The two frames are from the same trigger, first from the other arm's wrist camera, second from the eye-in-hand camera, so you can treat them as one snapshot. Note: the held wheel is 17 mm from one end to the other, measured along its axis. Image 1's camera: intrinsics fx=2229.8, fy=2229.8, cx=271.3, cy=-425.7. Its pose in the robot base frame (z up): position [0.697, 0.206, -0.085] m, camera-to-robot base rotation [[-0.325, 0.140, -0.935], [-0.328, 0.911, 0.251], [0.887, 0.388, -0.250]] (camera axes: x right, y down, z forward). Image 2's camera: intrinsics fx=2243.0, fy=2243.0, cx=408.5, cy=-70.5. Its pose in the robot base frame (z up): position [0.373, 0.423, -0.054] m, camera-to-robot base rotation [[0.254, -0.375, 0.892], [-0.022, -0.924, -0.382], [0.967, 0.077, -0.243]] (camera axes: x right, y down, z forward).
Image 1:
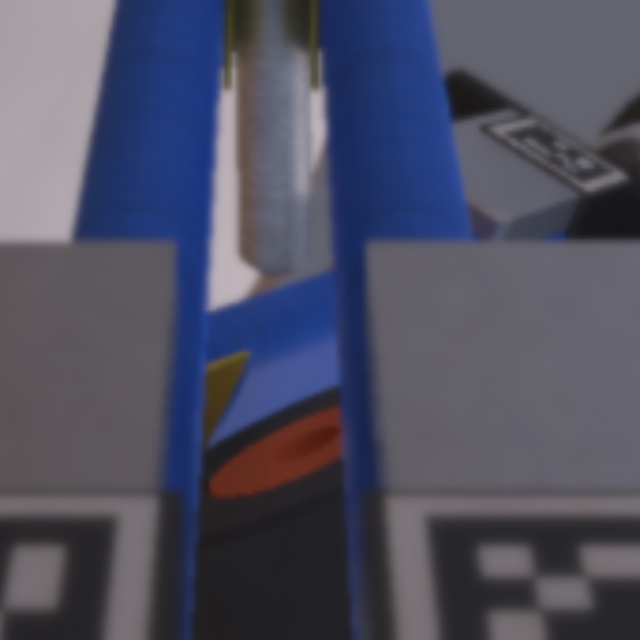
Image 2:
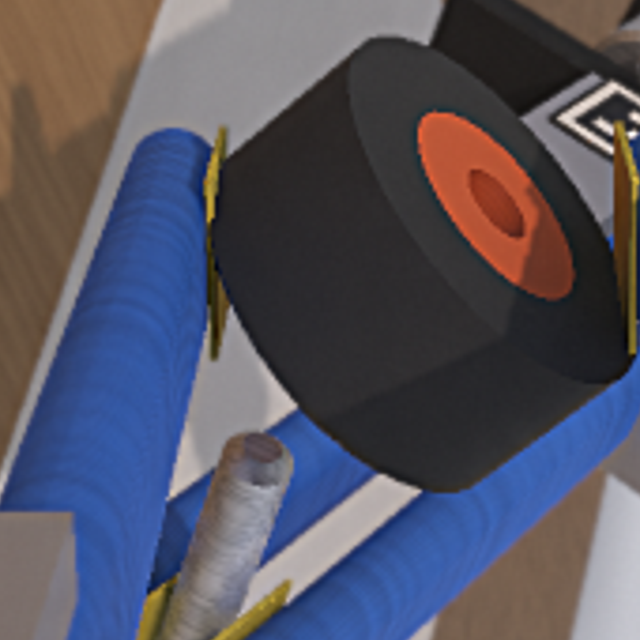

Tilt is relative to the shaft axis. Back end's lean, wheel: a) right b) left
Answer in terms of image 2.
a
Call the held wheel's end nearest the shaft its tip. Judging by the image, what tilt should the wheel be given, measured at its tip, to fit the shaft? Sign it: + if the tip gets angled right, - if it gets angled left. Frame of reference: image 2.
28°
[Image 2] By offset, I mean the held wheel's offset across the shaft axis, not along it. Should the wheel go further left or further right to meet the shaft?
left
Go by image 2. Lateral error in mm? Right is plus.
3 mm
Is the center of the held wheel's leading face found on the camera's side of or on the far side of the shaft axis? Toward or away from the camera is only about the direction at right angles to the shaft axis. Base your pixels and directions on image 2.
far side
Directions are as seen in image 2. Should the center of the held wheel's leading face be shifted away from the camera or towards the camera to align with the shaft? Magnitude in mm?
towards, 2 mm
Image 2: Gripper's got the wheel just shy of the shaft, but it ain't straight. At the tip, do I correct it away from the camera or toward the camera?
Away
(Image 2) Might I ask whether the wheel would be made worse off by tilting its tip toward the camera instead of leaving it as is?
Yes
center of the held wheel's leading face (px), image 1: (303, 445)
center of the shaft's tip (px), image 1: (275, 266)
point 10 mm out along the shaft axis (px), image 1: (276, 370)
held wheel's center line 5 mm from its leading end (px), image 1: (326, 501)
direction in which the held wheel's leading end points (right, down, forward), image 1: [-0.38, -0.92, 0.11]
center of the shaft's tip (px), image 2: (262, 447)
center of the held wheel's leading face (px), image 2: (350, 318)
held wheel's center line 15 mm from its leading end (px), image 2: (481, 216)
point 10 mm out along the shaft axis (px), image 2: (292, 364)
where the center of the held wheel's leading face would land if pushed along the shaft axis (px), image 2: (303, 446)
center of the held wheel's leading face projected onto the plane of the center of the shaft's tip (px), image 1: (302, 284)
